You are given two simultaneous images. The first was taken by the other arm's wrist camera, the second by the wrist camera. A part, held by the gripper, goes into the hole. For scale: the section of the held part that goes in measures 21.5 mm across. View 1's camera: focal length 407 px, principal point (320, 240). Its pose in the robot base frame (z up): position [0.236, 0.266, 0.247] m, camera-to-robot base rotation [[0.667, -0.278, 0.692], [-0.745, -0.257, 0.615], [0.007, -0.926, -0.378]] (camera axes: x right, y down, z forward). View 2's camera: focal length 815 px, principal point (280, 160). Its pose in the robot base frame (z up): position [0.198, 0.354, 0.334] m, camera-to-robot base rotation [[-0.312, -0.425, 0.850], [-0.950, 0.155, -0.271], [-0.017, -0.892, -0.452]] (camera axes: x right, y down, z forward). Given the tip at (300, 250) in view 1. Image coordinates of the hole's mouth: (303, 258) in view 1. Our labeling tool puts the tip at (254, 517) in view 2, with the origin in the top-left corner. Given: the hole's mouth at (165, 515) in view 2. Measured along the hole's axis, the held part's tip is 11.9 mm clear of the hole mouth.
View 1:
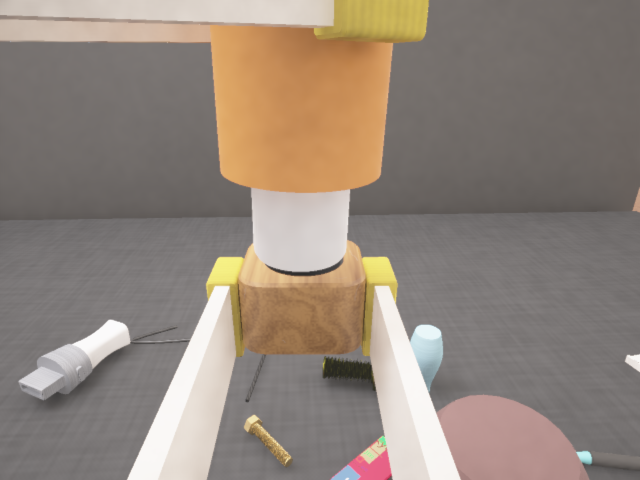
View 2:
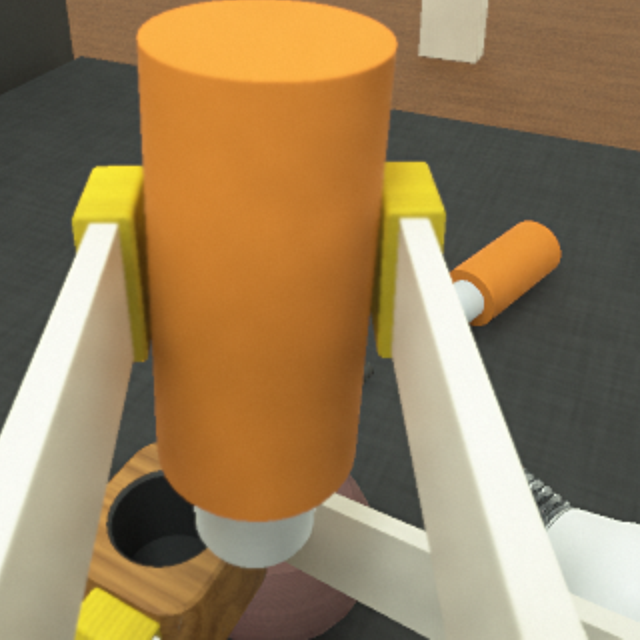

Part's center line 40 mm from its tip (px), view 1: (302, 65)
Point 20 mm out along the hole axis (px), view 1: (303, 192)
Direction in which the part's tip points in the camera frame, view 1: [-0.03, 0.91, 0.42]
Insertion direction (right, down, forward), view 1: [-0.01, 0.92, 0.38]
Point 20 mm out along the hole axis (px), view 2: (157, 442)
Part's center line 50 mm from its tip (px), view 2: (260, 294)
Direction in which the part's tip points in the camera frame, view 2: [-0.03, 0.89, 0.45]
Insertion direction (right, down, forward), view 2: [0.01, 0.89, 0.45]
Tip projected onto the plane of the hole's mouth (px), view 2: (256, 561)
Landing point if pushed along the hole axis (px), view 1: (300, 294)

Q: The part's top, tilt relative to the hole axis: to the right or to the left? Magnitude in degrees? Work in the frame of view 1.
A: Right, 1 deg

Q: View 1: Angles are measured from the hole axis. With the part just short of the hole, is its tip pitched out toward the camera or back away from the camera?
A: Back away from the camera

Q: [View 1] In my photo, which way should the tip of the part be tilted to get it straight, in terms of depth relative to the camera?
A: Toward the camera

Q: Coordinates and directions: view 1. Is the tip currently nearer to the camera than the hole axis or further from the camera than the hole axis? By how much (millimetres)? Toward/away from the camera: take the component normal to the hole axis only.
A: Nearer, 21.3 mm
